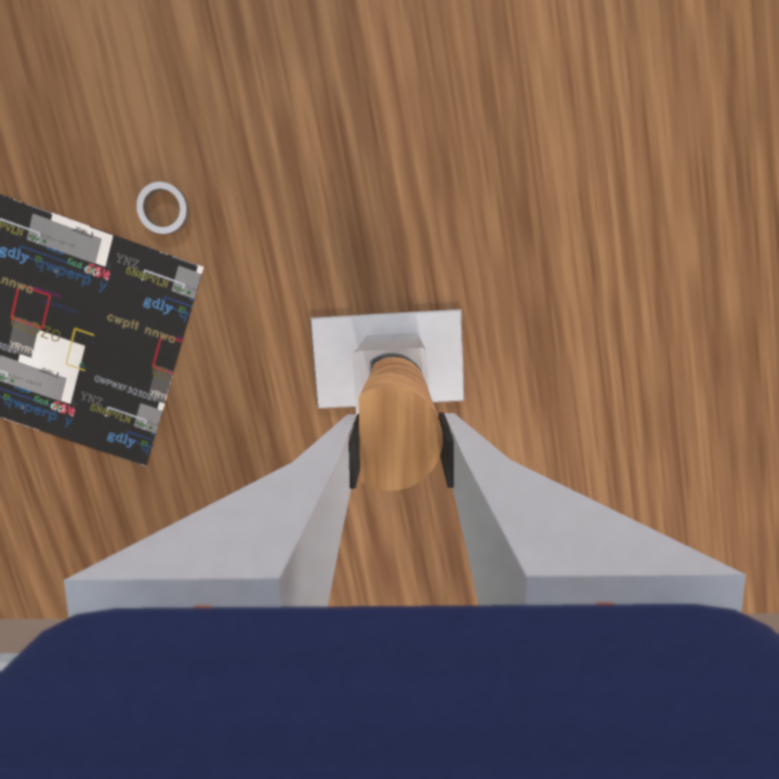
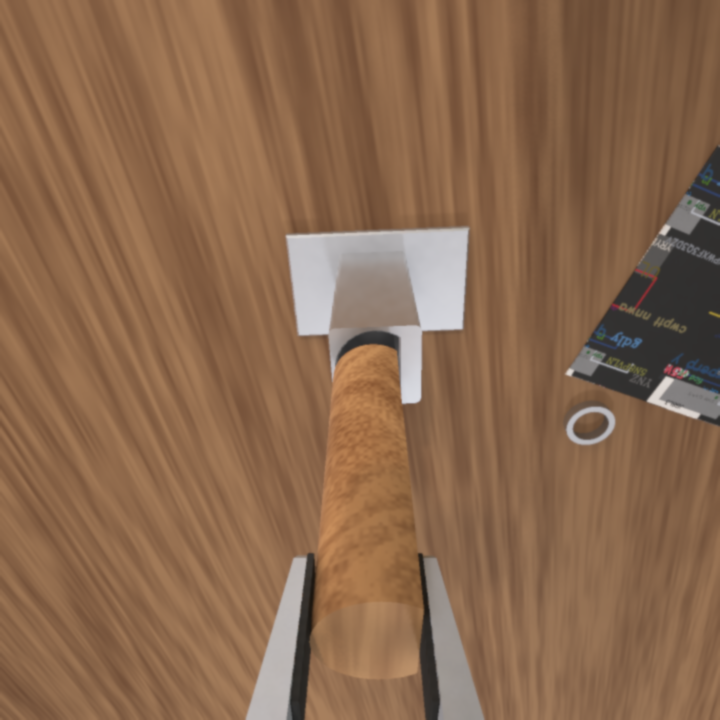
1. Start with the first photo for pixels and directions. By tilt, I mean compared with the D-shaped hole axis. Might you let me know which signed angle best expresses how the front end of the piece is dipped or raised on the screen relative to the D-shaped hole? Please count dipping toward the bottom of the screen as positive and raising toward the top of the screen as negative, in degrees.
+2°
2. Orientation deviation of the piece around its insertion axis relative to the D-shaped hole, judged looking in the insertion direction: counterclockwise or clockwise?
clockwise
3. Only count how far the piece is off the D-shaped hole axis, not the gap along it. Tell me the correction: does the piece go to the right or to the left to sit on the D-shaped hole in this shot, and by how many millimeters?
To the left, 1.2 millimeters
